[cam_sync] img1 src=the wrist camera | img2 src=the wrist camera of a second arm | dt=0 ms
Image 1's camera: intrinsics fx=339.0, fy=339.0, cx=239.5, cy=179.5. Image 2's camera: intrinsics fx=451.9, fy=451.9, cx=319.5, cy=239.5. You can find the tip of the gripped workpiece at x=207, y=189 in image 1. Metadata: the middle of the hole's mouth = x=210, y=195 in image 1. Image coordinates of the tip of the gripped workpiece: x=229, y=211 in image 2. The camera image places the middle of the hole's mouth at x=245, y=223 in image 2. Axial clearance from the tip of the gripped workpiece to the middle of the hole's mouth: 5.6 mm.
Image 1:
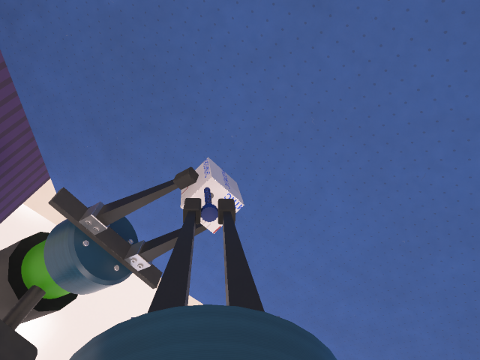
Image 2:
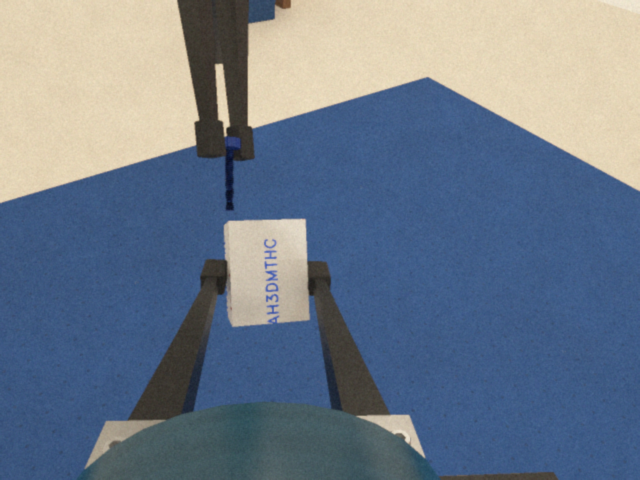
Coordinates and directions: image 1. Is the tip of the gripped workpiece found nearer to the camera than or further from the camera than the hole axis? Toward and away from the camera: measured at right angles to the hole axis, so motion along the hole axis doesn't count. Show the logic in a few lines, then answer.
Image 1: tip at x=207, y=189, hole at x=210, y=195
Image 2: tip at x=229, y=211, hole at x=245, y=223
Let g be the gap along the axis, d the offset away from image 1's camera, and s the offset to the right in image 1
s ≈ -1.4 mm
In image 1 it looks -3.9 mm out along the axis: 0.41 g + 0.91 d + 0.01 s = -3.9
In image 2 it looks 5.4 mm out along the axis: 1.0 g + 0.03 d - 0.04 s = 5.4
Solving: g = 5.5 mm, d = -6.8 mm
So: Nearer

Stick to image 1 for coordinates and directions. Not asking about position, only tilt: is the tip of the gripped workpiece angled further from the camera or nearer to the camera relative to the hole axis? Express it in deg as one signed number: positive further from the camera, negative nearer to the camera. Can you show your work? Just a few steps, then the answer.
If it were straight, the gripped workpiece would be seen about 23° from end-on
It's seen about 26° from end-on
Its back end leans 26 - 23 = 3° further from the camera, so its tip points nearer to the camera
So: -3
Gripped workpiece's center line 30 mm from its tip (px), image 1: x=209, y=213
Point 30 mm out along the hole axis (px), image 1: x=213, y=217
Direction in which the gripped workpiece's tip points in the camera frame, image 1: [-0.13, -0.41, 0.90]
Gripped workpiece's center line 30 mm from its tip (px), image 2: x=229, y=140
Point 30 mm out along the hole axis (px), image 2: x=242, y=152
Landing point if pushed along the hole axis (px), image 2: x=230, y=223
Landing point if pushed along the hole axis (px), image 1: x=206, y=186
